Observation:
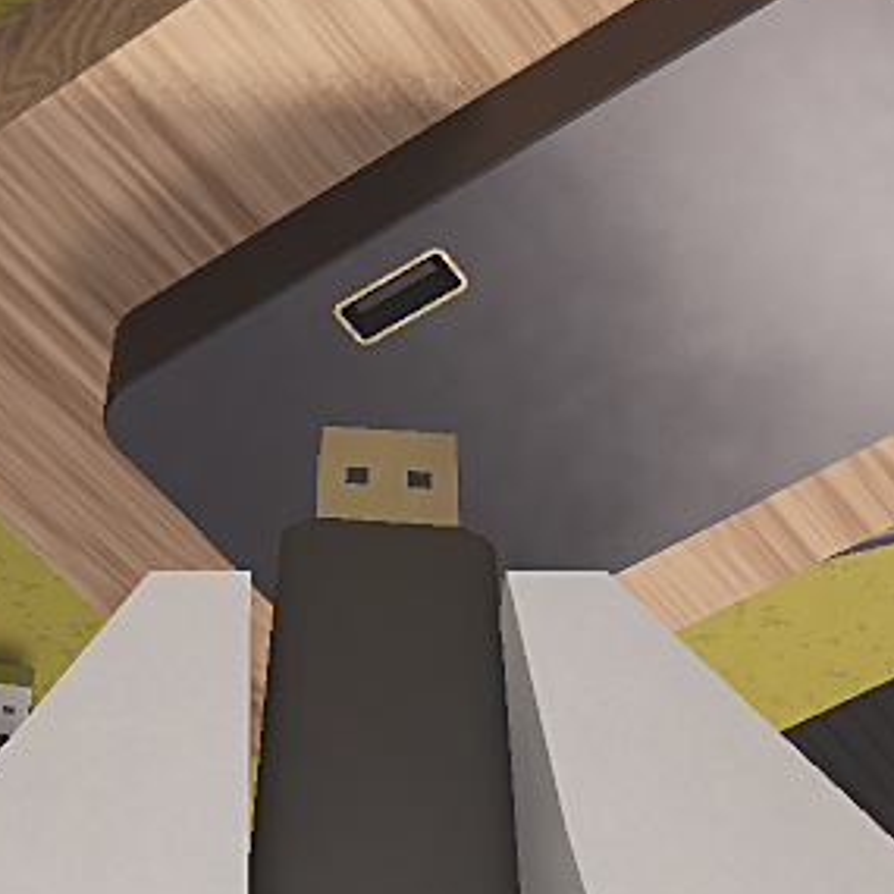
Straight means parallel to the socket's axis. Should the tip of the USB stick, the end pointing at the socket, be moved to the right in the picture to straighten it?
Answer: No

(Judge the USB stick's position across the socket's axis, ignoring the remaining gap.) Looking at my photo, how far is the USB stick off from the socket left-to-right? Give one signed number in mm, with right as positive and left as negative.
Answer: -3.1 mm

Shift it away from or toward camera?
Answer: Away

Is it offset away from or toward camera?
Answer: Toward

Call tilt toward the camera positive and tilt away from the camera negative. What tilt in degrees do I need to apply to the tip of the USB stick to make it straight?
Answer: -2.9°

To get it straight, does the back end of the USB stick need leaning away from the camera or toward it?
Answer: Toward the camera

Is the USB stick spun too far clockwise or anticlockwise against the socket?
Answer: clockwise

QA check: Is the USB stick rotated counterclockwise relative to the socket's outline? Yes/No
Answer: No
